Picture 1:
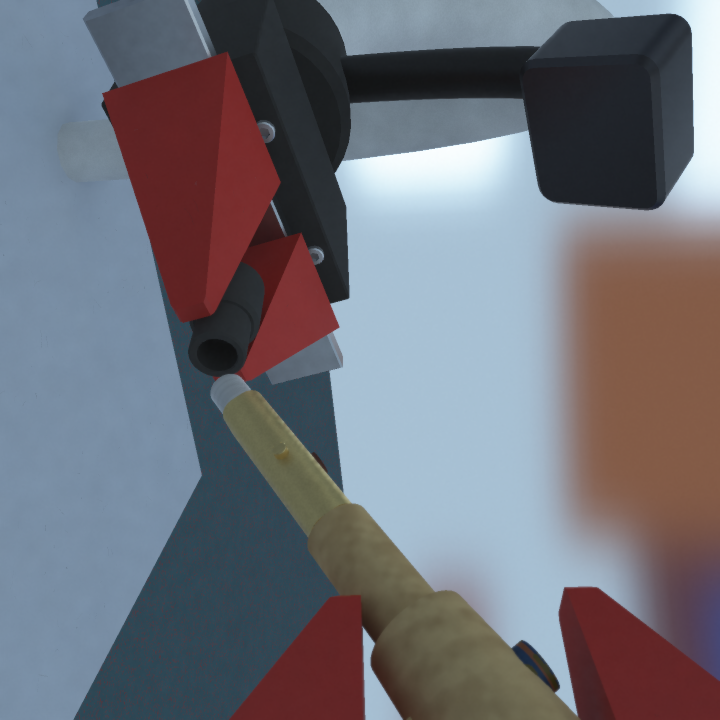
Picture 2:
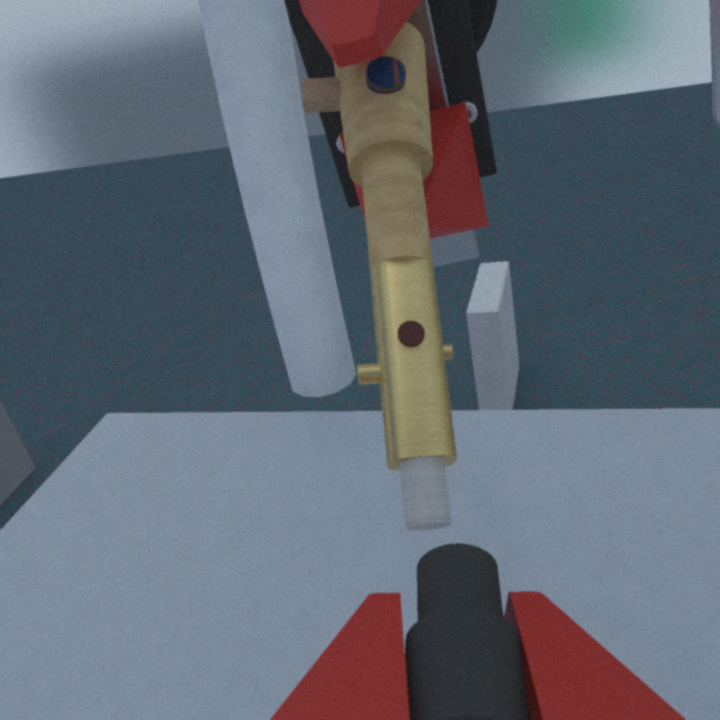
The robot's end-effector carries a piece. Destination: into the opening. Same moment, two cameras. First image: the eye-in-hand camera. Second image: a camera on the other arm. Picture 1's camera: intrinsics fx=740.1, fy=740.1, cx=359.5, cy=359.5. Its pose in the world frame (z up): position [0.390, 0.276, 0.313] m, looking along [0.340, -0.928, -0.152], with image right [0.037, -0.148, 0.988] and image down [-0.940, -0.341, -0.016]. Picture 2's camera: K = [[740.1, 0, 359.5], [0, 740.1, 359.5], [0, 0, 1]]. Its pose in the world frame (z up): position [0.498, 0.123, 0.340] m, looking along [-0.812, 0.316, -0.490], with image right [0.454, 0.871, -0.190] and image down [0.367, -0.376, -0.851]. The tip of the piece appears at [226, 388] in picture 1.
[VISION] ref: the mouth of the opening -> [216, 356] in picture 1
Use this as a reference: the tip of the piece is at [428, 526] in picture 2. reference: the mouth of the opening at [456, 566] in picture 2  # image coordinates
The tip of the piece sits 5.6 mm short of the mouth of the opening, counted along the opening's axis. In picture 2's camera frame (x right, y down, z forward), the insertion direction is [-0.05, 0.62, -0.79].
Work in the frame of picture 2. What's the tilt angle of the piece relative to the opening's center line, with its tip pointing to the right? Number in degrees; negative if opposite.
4

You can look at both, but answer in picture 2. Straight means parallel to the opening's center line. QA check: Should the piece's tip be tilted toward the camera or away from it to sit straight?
The tip should be tilted 31° toward the camera.

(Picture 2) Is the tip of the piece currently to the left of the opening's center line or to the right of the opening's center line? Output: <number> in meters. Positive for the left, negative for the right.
0.0035

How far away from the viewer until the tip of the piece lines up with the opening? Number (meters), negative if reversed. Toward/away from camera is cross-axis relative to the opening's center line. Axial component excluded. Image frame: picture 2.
0.0015
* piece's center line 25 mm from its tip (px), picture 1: [290, 471]
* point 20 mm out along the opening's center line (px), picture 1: [200, 431]
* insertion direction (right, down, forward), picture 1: [-0.02, -0.61, 0.79]
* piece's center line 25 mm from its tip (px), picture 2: [410, 357]
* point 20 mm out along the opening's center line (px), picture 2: [449, 457]
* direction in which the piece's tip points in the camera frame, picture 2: [0.07, 0.93, -0.37]
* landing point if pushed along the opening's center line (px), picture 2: [429, 560]
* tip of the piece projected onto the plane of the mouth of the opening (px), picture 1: [230, 369]
